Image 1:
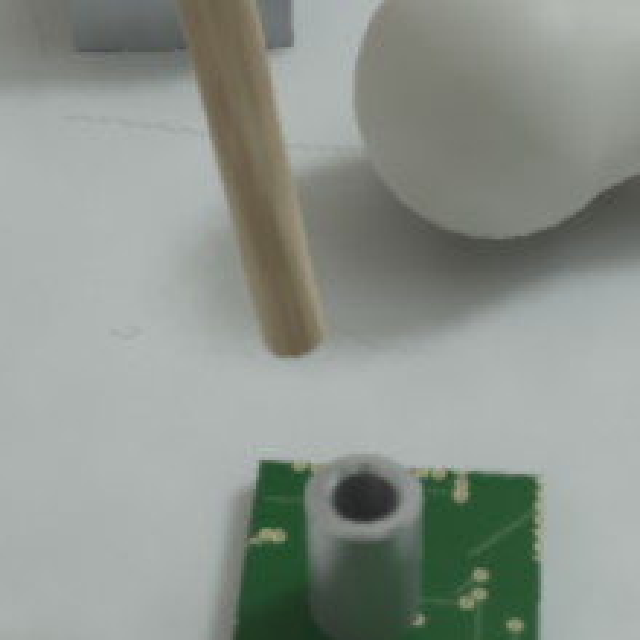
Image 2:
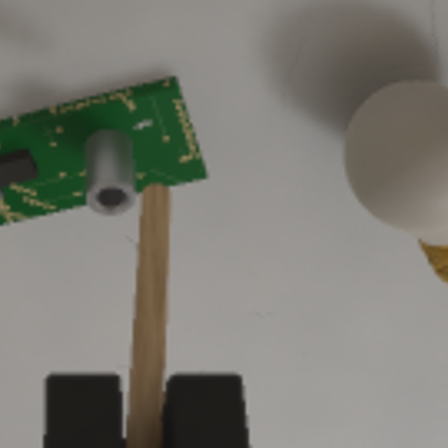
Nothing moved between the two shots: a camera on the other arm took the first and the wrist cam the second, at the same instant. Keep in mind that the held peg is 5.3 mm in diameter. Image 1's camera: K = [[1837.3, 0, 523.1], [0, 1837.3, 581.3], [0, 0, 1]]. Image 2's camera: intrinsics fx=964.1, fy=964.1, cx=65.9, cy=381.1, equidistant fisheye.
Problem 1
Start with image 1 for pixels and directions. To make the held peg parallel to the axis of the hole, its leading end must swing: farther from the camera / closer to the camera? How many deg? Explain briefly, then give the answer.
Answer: If it were straight, the held peg would be seen about 46° from end-on
It's seen about 44° from end-on
Its rear end leans 46 - 44 = 2° closer to the camera, so its leading end points farther from the camera
=> Closer, 2°

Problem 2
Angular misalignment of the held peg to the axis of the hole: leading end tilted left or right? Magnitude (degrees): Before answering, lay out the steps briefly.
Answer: Leading end at (294, 338)
30 mm back along its center line: (225, 43)
If it were straight, that would be at (278, 27)
The difference has a component of 52.9 px left
At about 14.44 px/mm, that's 52.9 / 14.44 = 3.7 mm
Its rear end leans asin(3.7 / 30) = 7° that way, so its leading end points right
=> Right, 7°

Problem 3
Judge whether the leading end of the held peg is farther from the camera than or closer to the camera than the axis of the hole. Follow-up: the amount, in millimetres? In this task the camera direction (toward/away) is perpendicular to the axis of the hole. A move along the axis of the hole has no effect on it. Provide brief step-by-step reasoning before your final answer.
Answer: Image 1: leading end at (294, 338), hole at (364, 492)
Image 2: leading end at (156, 193), hole at (111, 199)
Let g be the gap along the axis, d the offset away from image 1's camera, and s the offset to the right in image 1
s ≈ -5.3 mm
In image 1 it looks 12.8 mm out along the axis: 0.66 g + 0.75 d + 0.02 s = 12.8
In image 2 it looks -0.8 mm out along the axis: 0.72 g - 0.25 d + 0.65 s = -0.8
Solving: g = 7.4 mm, d = 10.7 mm
=> Farther, 10.7 mm
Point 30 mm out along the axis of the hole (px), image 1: (360, 208)
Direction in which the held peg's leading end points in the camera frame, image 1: [0.06, 0.58, 0.82]
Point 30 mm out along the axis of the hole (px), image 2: (116, 326)
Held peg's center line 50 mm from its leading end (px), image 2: (144, 419)
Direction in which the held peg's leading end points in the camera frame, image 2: [0.09, -0.78, 0.61]
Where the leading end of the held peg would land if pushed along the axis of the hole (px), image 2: (153, 164)
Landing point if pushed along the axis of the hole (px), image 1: (297, 400)

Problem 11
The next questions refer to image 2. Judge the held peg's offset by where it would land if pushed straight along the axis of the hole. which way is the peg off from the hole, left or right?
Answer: right
